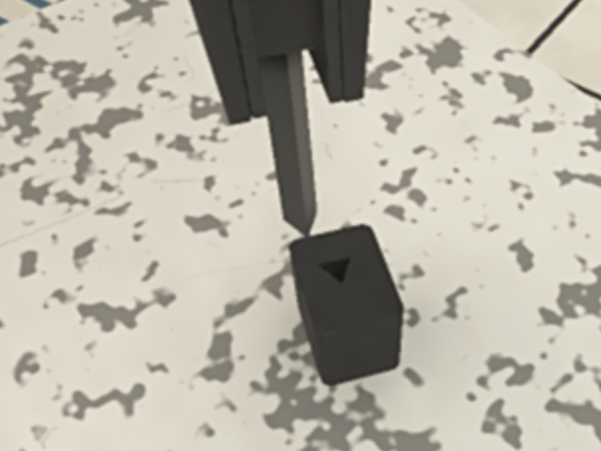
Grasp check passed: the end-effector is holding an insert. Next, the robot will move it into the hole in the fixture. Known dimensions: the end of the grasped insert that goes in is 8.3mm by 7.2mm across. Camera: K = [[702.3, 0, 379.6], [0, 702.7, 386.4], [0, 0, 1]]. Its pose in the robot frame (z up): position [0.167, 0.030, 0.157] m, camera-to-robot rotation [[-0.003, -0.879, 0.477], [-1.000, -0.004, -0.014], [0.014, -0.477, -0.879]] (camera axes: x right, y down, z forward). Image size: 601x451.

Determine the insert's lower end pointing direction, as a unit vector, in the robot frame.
[-0.01, 0.00, -1.00]
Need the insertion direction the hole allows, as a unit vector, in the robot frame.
[0.00, 0.00, -1.00]
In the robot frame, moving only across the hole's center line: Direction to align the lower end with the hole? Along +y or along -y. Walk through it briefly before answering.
Move right ≈ 7.3 mm, along [0.11, -0.99, 0.00]
Move to the far side ≈ 5.0 mm, along [0.99, 0.11, 0.00]
y: 7.3 × -0.99 + 5.0 × 0.11 = -6.7 mm
Answer: -y
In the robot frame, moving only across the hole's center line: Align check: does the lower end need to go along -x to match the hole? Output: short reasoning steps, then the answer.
Move right ≈ 7.3 mm, along [0.11, -0.99, 0.00]
Move to the far side ≈ 5.0 mm, along [0.99, 0.11, 0.00]
x: 7.3 × 0.11 + 5.0 × 0.99 = 5.8 mm
Answer: No
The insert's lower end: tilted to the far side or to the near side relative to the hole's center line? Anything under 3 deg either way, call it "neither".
neither
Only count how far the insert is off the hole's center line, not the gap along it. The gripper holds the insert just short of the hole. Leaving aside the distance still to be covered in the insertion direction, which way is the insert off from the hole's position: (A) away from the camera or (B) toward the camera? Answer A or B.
B
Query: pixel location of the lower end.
x=303, y=223
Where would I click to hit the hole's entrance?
x=337, y=267
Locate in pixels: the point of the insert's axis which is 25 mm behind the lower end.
x=292, y=137
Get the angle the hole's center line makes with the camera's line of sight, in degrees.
38 deg
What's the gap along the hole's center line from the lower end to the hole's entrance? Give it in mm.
23.6 mm
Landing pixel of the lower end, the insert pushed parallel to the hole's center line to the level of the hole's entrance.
x=310, y=285
